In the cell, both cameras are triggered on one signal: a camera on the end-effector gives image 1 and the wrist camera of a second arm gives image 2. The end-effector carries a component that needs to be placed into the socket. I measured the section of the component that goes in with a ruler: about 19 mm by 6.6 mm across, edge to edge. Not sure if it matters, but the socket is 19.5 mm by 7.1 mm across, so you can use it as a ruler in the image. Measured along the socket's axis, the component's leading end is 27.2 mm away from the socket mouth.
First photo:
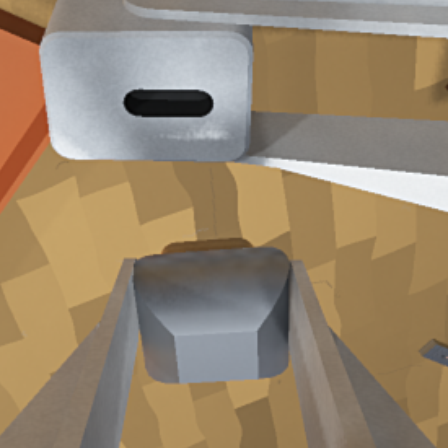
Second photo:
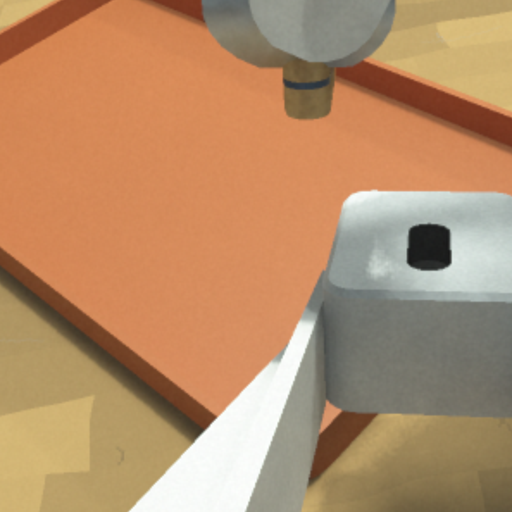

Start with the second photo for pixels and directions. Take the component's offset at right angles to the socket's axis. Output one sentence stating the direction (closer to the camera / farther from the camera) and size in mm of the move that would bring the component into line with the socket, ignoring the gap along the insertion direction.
Move it 8 mm farther from the camera.
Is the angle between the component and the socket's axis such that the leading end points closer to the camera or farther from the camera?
farther
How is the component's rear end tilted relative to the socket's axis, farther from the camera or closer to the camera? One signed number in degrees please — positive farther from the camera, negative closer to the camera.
-5
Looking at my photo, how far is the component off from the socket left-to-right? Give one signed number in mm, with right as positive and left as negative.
-18 mm
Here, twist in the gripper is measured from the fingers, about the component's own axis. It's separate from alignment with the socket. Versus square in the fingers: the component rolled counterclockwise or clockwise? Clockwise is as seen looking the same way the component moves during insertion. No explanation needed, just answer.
counterclockwise
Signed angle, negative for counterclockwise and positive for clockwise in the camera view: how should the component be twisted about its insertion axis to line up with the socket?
3°
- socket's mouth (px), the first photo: (168, 103)
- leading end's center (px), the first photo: (207, 251)
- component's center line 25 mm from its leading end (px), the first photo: (216, 348)
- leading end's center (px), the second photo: (311, 98)
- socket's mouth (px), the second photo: (429, 245)
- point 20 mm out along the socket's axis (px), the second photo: (430, 128)
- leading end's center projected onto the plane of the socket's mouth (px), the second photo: (316, 266)
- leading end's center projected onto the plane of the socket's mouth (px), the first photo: (210, 168)
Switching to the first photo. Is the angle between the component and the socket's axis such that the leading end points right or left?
left
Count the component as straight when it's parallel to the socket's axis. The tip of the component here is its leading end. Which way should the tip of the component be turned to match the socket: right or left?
Right
